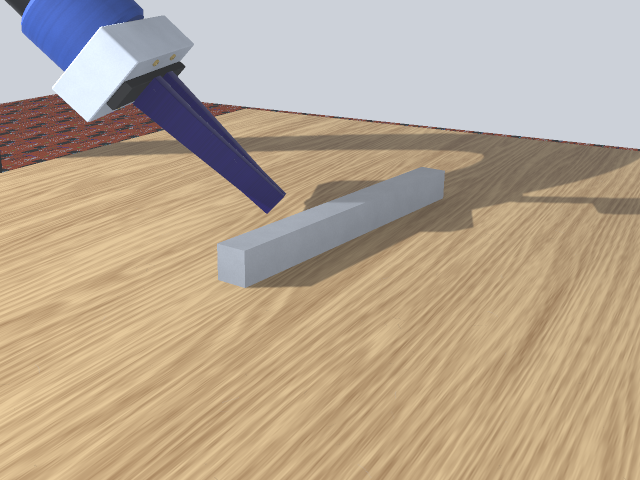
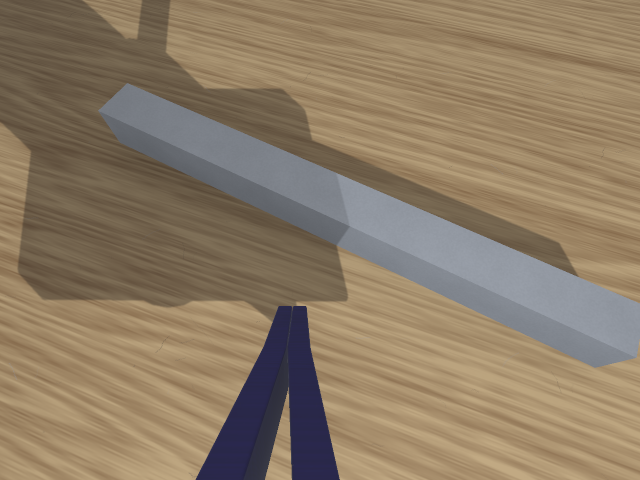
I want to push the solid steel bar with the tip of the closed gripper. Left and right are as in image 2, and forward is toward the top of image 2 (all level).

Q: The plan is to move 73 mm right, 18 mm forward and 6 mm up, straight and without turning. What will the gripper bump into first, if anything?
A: The solid steel bar

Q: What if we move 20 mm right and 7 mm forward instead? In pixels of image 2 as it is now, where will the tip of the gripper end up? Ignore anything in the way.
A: [349, 306]

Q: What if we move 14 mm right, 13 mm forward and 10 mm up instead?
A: [333, 281]

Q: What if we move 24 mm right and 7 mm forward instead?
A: [360, 307]

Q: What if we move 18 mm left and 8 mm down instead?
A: [245, 332]

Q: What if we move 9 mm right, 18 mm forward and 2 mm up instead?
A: [319, 277]

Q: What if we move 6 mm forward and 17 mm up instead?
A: [290, 296]
